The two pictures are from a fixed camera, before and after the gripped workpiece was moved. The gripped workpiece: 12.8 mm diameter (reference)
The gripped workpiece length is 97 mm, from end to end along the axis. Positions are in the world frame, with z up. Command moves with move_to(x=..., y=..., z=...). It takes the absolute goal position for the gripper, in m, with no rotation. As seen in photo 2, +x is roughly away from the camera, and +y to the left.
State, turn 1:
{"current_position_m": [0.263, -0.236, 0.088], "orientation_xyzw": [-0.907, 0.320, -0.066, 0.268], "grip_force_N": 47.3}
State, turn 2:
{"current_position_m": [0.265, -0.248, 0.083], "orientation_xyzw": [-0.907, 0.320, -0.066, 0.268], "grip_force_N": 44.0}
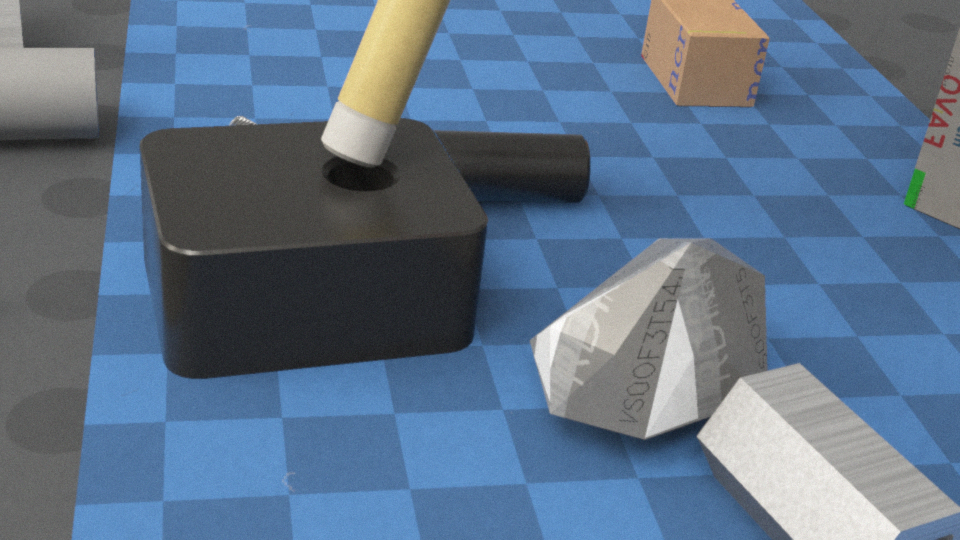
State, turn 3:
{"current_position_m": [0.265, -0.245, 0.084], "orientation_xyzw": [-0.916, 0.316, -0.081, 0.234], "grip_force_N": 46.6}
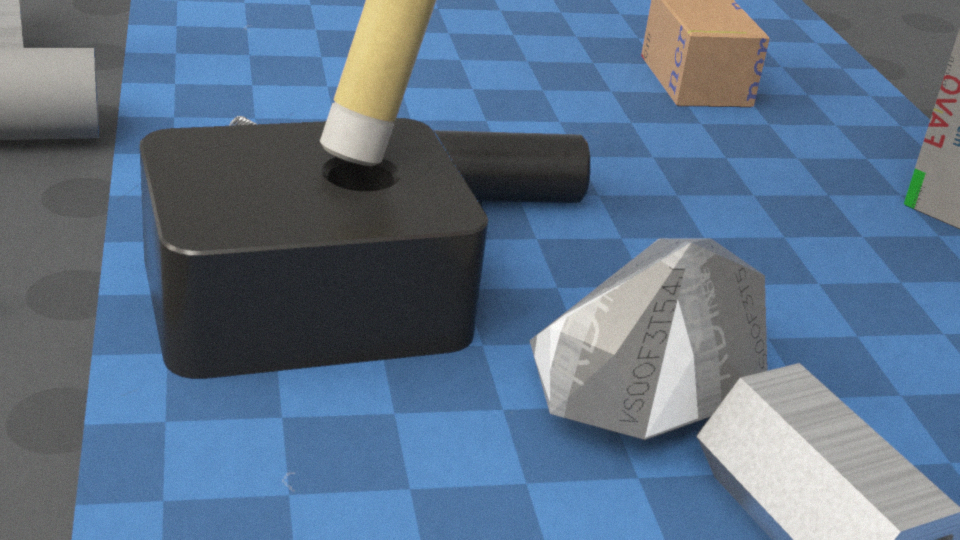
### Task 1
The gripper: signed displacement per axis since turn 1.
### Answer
[0.002, -0.009, -0.004]
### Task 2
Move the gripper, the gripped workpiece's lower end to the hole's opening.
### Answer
move_to(x=0.263, y=-0.248, z=0.082)
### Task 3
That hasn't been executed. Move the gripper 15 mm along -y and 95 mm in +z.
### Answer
move_to(x=0.265, y=-0.260, z=0.179)
